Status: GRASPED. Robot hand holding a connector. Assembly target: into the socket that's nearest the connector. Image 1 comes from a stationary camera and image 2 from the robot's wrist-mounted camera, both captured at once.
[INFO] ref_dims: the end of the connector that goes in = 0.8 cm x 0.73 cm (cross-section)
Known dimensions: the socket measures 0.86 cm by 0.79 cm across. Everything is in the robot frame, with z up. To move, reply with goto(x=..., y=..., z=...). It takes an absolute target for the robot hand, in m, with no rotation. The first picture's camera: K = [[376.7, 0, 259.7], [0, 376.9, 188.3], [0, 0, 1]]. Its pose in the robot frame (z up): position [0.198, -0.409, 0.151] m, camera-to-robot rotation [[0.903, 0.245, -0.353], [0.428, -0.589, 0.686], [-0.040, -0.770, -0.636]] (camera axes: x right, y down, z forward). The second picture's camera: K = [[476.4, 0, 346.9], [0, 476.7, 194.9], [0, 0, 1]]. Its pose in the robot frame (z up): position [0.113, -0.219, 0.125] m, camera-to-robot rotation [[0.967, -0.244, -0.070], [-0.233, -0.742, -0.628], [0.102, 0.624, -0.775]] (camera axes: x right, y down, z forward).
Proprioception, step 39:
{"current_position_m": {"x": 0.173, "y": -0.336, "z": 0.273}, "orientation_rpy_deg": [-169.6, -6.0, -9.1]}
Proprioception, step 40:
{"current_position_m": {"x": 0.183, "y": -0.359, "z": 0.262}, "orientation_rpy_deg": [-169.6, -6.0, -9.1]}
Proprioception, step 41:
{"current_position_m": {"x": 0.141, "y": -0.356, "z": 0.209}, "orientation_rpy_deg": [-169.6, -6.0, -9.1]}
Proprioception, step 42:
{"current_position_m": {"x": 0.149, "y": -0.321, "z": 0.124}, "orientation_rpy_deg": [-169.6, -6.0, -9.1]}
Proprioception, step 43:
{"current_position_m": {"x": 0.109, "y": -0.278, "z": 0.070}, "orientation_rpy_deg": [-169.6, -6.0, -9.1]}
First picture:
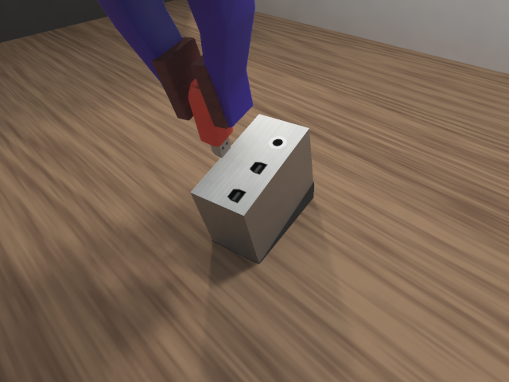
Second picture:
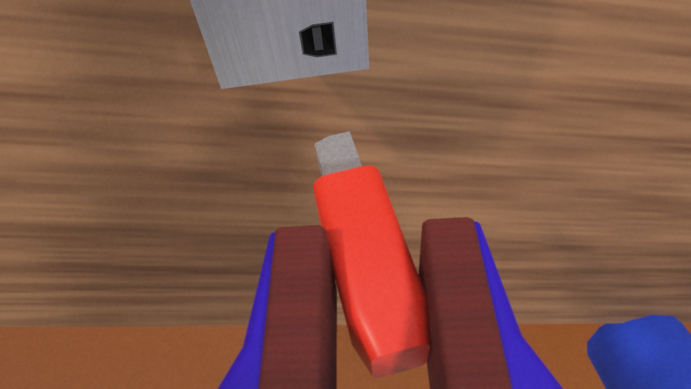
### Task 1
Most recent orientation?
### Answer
[-169.6, -6.0, -9.1]
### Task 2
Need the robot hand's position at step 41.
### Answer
{"x": 0.141, "y": -0.356, "z": 0.209}
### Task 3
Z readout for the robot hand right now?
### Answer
0.070
